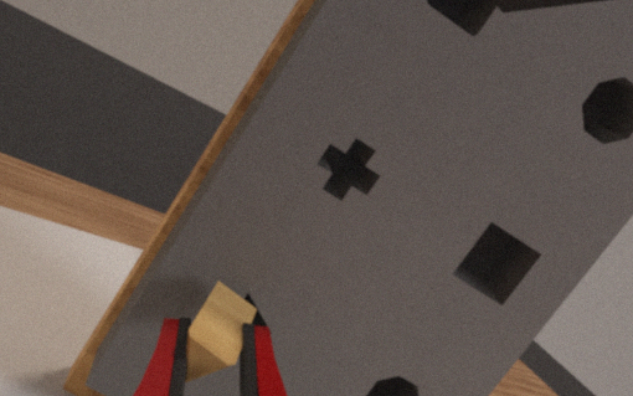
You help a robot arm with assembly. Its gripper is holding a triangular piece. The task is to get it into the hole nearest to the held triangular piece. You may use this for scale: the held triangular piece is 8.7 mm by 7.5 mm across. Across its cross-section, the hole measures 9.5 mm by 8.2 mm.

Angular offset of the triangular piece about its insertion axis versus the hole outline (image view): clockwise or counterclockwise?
counterclockwise

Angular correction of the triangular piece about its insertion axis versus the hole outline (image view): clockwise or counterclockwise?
clockwise

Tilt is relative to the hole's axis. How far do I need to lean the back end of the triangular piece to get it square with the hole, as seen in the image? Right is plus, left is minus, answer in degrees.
8°

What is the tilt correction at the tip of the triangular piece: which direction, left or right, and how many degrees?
Left, 8°

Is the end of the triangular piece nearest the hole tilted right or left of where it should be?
right

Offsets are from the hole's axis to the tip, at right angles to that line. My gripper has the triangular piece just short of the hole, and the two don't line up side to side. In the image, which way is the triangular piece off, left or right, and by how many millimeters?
Left, 3.1 mm

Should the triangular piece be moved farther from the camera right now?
Yes

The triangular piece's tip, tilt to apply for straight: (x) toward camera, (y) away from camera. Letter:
x

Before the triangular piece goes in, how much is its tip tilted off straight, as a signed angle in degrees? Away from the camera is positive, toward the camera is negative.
+6°

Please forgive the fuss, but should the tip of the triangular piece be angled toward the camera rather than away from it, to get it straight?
Yes
